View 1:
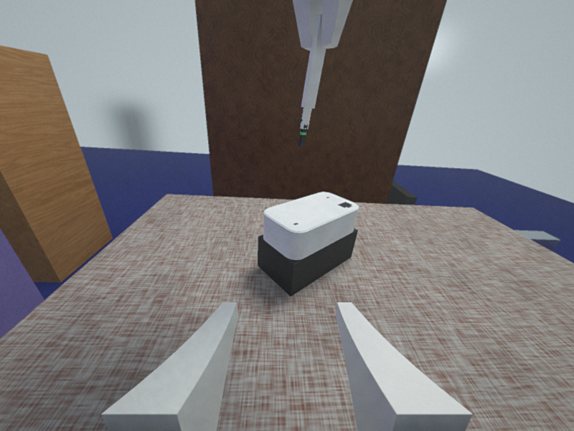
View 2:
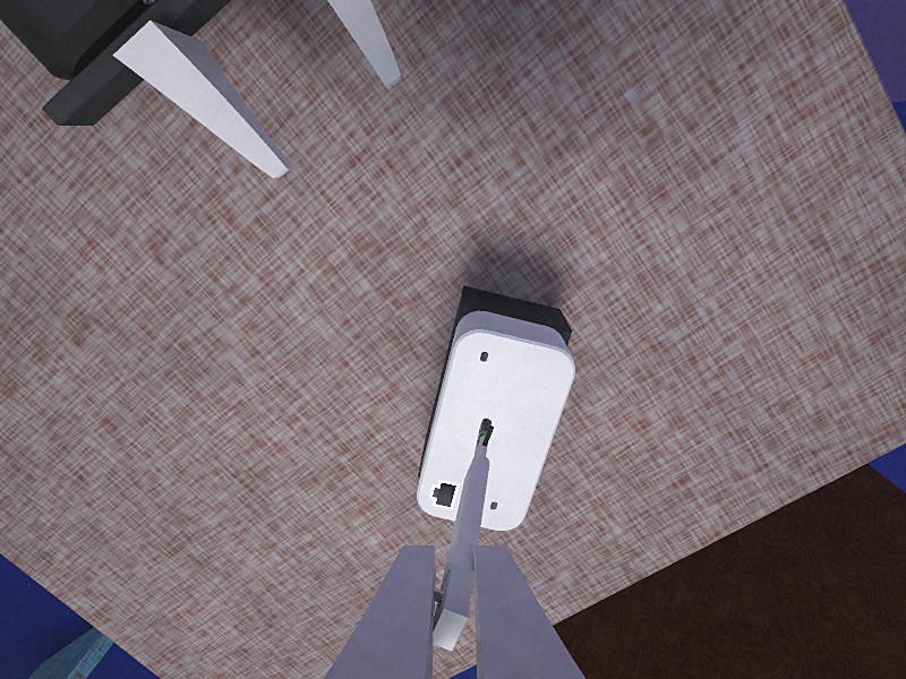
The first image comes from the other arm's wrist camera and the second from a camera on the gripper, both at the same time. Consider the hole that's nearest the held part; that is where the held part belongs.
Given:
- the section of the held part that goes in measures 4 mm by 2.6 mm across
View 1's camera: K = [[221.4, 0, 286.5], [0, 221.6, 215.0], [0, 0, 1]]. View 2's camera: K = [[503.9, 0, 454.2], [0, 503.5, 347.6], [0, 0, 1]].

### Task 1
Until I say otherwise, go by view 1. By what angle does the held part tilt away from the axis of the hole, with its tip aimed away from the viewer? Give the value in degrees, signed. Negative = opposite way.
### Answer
3
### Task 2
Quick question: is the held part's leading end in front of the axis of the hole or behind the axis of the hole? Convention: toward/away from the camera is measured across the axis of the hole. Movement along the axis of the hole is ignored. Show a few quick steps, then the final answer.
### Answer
View 1: tip at [301, 145], hole at [295, 223]
View 2: tip at [485, 424], hole at [484, 356]
Let g be the gap along the axis, d the offset away from view 1's camera, and s the offset to the right in view 1
s ≈ -1.8 mm
In view 1 it looks 52.5 mm out along the axis: 0.87 g + 0.49 d = 52.5
In view 2 it looks 18.7 mm out along the axis: 0.36 g + 0.82 d + 0.44 s = 18.7
Solving: g = 62.4 mm, d = -3.6 mm
Final answer: In front
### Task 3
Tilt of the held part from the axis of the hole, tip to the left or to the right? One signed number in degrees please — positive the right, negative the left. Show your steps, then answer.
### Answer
Tip at [301, 145]
50 mm back along its center line: [317, 55]
If it were straight, that would be at [309, 54]
The difference has a component of 7.6 px to the right
At about 1.78 px/mm, that's 7.6 / 1.78 = 4.3 mm
Its back end leans asin(4.3 / 50) = 5° that way, so its tip points to the left
Final answer: -5
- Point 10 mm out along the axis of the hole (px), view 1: [297, 212]
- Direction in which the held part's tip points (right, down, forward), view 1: [-0.15, 0.85, 0.51]
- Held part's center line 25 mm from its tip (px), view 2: [476, 476]
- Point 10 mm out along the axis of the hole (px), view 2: [484, 366]
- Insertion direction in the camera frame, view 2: [0.05, -0.34, 0.94]
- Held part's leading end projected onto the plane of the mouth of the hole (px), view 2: [483, 347]
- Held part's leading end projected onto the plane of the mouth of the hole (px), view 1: [293, 225]
